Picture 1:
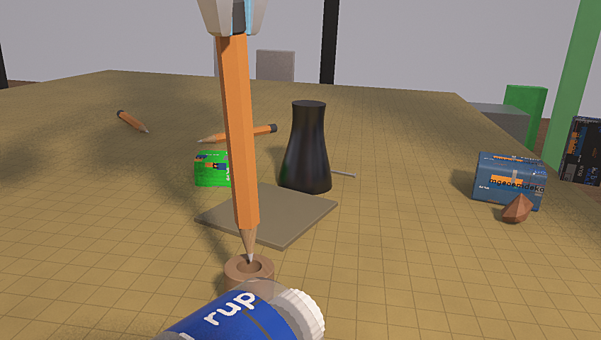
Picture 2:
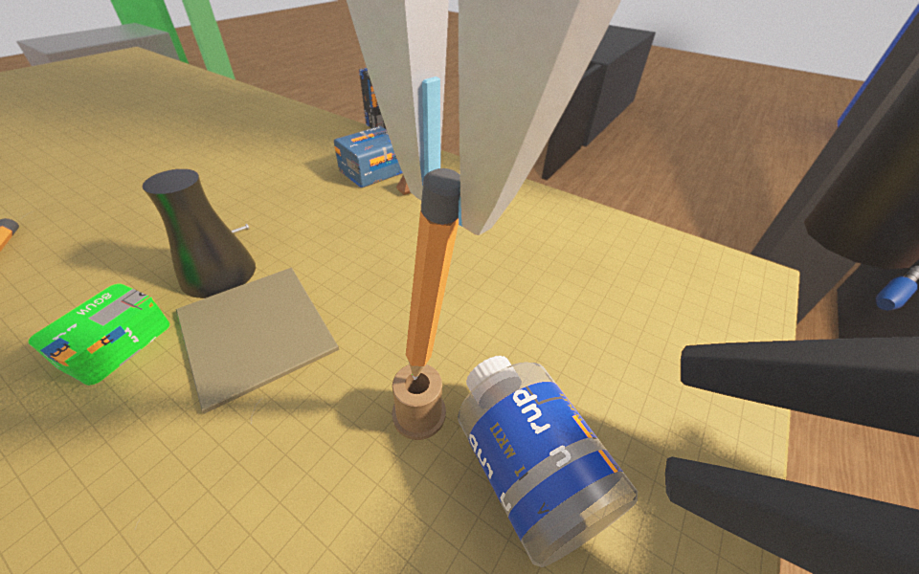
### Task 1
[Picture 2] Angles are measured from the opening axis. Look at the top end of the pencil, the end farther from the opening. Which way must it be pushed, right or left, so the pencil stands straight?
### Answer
Left

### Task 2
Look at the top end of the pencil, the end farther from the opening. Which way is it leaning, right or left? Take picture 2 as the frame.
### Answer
Right

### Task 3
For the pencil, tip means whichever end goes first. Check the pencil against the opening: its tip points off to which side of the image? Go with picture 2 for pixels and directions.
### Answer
Left

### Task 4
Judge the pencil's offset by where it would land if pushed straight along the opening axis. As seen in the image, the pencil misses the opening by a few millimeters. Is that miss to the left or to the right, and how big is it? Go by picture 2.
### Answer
To the left, 1 mm

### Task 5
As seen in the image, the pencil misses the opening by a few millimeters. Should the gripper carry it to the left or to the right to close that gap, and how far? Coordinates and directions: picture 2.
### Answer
To the right, 1 mm

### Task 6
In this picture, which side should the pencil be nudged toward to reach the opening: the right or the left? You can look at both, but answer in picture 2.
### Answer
It should be nudged toward the right.

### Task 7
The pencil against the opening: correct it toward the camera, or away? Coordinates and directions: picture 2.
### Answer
toward the camera

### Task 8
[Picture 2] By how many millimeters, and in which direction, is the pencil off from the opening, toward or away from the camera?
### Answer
1 mm away from the camera

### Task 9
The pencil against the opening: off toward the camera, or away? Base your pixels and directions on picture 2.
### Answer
away

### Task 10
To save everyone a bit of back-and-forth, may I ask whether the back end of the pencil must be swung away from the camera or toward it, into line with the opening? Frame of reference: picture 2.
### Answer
Away

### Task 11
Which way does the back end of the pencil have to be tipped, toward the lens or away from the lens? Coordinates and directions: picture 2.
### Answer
Away from the lens
